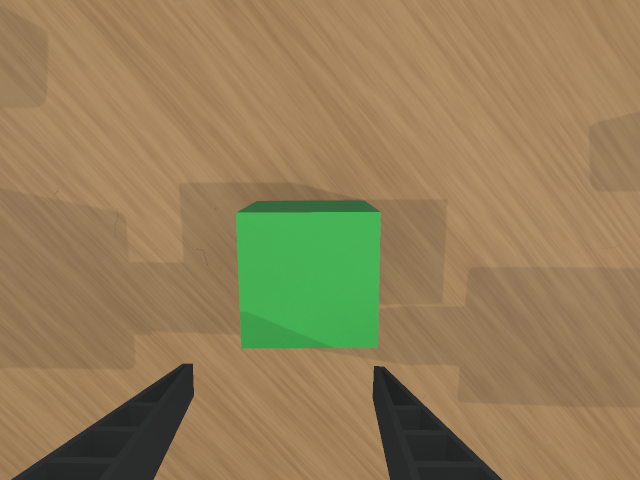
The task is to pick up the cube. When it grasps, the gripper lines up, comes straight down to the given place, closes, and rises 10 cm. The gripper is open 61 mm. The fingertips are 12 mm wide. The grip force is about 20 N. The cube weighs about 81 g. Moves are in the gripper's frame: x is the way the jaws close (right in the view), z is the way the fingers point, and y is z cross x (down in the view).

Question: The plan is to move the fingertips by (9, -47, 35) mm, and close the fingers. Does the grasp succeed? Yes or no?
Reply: Yes
